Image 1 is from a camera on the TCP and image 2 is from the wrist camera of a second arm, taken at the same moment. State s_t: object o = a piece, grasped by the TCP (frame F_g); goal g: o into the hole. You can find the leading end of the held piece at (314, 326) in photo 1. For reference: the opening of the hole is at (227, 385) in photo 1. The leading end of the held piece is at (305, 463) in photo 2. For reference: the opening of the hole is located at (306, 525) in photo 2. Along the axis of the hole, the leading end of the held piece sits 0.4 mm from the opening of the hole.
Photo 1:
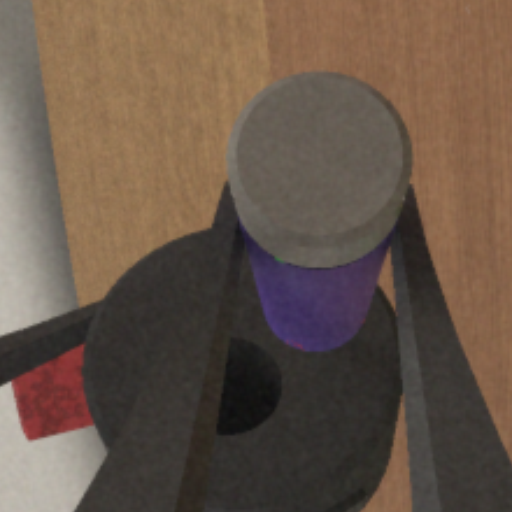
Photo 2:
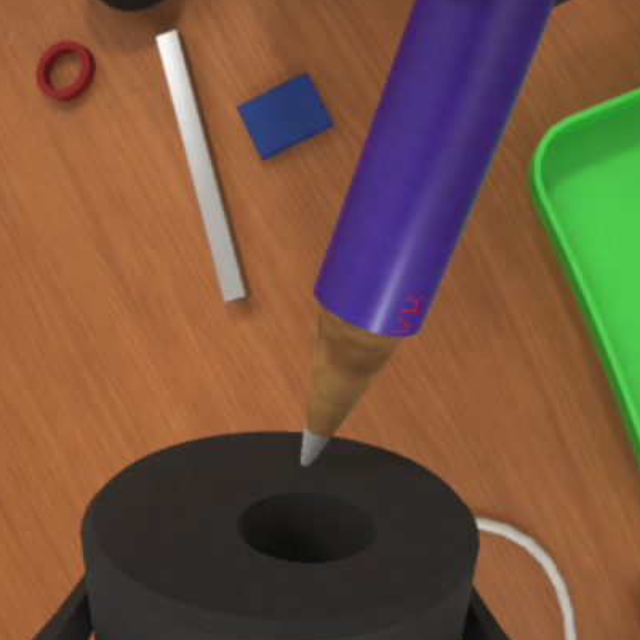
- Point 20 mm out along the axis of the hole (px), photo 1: (219, 336)
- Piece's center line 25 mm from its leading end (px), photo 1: (315, 305)
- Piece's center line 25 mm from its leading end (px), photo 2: (354, 339)
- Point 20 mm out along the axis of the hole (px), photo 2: (312, 396)
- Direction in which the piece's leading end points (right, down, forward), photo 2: [-0.28, 0.78, 0.55]
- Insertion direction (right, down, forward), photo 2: [-0.02, 0.92, 0.38]
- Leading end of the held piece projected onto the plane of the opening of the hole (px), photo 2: (305, 465)
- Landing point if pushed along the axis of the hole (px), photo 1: (314, 327)

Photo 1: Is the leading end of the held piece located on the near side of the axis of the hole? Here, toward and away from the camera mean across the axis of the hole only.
No

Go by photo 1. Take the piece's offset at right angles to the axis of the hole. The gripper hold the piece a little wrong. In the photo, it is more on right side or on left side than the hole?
Right side

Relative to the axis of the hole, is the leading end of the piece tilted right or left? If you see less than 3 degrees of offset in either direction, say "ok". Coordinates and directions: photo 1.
ok

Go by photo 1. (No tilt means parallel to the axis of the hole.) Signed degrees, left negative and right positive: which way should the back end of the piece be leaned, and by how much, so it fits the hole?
+1.5°

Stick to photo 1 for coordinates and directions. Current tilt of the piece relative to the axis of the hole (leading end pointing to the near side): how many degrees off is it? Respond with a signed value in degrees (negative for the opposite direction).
-19.4

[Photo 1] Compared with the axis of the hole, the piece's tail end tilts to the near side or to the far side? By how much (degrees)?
19.4 degrees to the near side

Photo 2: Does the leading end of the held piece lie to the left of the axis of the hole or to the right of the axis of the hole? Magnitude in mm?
1 mm left

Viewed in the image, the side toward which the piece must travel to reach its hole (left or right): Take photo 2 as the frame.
Right
